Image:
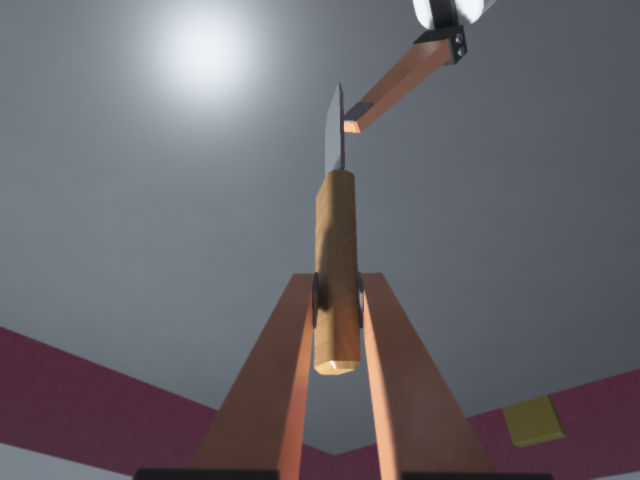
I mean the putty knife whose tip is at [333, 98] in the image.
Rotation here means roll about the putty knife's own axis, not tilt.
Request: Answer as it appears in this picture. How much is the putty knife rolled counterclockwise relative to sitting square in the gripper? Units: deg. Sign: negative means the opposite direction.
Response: -15.7
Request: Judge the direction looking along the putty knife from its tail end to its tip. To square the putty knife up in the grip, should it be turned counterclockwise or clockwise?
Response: Counterclockwise
